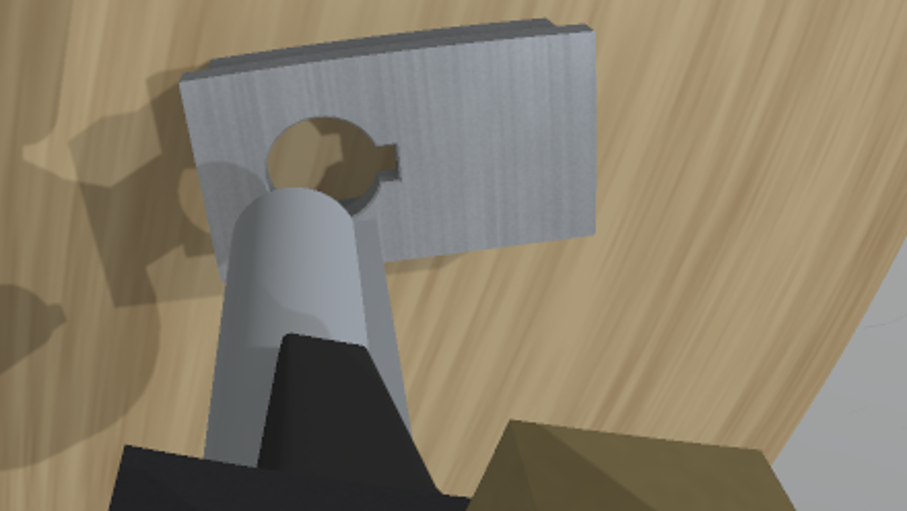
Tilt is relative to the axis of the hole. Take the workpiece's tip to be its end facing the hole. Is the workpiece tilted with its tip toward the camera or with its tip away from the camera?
It's tilted 2.2° with its tip toward the camera.
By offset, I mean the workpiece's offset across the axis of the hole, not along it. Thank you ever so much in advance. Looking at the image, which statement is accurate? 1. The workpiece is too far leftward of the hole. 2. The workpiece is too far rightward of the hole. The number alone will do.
1
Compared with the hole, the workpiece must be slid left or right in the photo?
Right
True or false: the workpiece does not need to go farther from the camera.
False
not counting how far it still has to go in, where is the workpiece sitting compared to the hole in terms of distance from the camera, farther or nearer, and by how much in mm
nearer, 1.0 mm
